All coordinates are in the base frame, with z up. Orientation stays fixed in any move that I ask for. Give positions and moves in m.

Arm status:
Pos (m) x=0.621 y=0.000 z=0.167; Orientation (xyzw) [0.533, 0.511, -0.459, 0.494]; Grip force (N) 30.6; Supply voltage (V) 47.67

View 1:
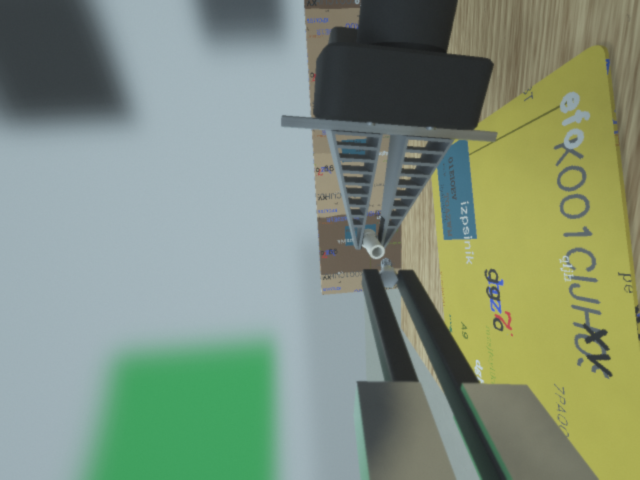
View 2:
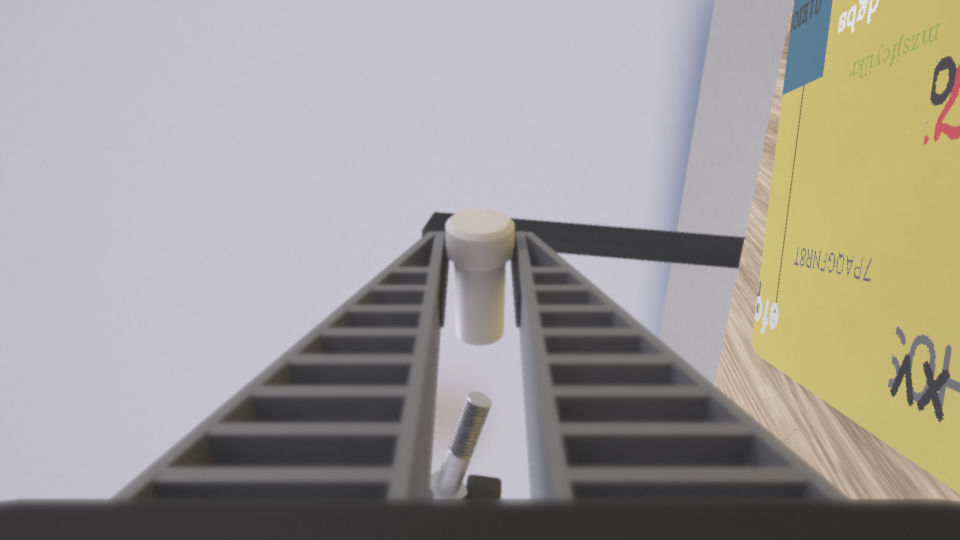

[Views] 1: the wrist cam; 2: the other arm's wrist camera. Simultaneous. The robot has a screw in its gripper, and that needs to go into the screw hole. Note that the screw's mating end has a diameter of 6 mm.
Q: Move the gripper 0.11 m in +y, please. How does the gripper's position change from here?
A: x=0.000 y=0.110 z=0.000
